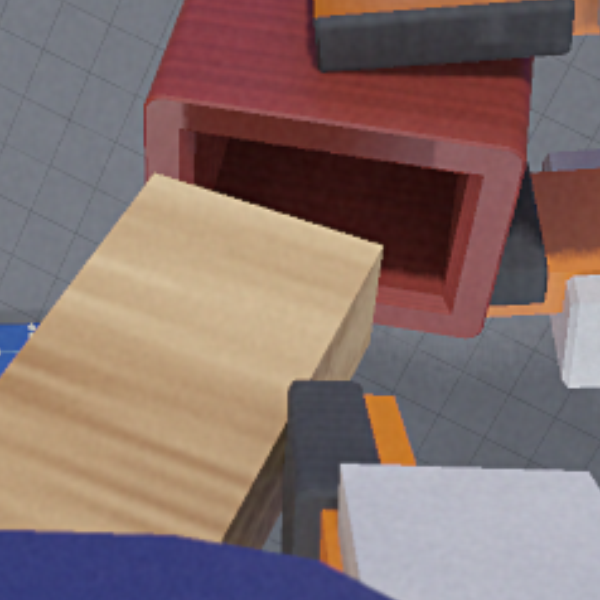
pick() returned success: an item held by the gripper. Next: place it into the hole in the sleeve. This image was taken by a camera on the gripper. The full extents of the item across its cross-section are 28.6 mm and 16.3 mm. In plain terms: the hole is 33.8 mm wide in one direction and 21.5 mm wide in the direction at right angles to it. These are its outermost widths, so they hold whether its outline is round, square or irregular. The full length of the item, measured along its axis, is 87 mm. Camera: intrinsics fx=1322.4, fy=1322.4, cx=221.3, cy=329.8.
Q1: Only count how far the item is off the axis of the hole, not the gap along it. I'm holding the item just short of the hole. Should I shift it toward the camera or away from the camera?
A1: I should shift it away from the camera.
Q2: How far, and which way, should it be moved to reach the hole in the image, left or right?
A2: 5.8 mm right
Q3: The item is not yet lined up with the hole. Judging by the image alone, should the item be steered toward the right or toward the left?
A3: Toward the right
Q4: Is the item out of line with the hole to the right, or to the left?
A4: left
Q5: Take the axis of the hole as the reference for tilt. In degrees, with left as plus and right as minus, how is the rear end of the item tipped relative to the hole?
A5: +13°
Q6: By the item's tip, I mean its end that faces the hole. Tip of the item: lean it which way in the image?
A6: Left
